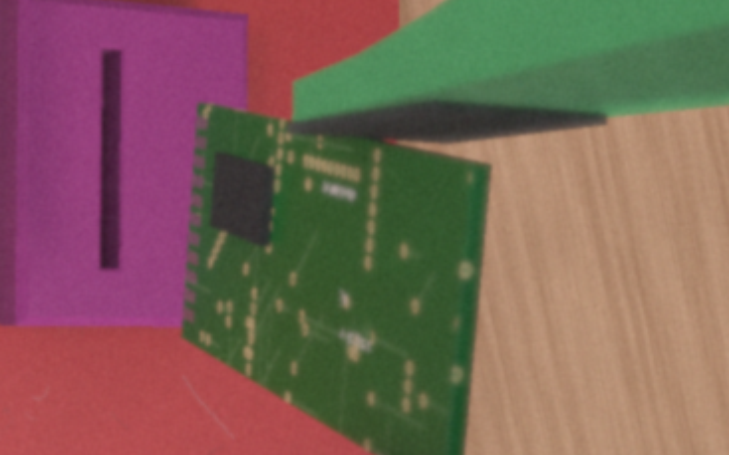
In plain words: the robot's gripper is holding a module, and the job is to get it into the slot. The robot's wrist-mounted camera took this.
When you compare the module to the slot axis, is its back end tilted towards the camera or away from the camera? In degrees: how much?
9° towards
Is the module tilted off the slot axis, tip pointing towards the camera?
No
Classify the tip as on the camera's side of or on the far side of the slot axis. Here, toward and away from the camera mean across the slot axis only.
Camera's side
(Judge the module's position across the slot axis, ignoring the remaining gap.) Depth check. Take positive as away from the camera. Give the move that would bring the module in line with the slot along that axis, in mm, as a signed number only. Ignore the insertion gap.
+2.3
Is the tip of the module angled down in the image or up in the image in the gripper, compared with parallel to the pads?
Up
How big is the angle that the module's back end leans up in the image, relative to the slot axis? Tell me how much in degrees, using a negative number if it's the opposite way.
-8
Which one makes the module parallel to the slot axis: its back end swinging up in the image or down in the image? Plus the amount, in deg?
8° up
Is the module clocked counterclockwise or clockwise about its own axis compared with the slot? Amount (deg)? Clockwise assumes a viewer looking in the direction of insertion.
0°
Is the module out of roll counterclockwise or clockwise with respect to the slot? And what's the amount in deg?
0°
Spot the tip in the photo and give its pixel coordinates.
(195, 221)
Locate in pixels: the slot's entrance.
(112, 158)
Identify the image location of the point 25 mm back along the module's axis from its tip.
(278, 254)
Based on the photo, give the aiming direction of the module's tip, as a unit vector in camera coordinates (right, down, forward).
[-0.40, -0.17, 0.90]
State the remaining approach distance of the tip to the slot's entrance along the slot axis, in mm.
25.2 mm
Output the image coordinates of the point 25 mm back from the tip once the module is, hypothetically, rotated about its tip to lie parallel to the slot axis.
(310, 212)
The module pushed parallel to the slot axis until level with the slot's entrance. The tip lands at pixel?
(102, 228)
